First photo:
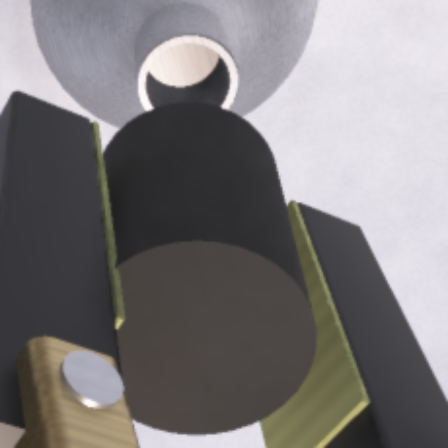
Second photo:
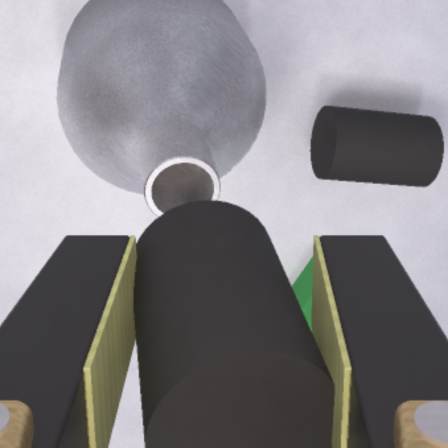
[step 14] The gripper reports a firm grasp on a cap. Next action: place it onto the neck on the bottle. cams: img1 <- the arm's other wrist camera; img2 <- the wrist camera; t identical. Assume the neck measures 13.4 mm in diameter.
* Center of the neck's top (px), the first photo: (187, 83)
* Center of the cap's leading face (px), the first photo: (185, 185)
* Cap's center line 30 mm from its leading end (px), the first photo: (195, 340)
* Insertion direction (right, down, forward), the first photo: [0.10, -0.47, 0.88]
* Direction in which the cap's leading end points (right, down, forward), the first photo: [0.13, -0.49, 0.86]
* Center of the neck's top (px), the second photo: (182, 190)
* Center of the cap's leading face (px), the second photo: (202, 262)
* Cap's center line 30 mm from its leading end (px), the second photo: (245, 430)
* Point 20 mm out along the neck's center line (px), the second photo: (196, 257)
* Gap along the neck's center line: 26.0 mm
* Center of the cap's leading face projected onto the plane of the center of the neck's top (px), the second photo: (183, 174)
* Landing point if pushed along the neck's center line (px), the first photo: (173, 103)
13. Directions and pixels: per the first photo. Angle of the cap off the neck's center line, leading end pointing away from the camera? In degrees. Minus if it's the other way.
-1
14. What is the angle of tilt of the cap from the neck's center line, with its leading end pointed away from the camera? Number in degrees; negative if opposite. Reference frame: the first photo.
-1
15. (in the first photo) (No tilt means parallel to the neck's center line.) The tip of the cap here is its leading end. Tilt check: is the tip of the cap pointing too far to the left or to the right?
right
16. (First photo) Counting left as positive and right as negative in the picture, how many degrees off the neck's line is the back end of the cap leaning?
2°
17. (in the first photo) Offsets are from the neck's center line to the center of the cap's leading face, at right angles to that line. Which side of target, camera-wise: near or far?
Far.
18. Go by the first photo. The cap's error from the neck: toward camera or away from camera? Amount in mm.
Away from camera, 2.4 mm.
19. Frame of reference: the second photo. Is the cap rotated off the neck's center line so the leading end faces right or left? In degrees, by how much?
Left, 1°
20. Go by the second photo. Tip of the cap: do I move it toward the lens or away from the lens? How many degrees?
Toward the lens, 2°
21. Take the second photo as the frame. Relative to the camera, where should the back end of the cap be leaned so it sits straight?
Away from the camera
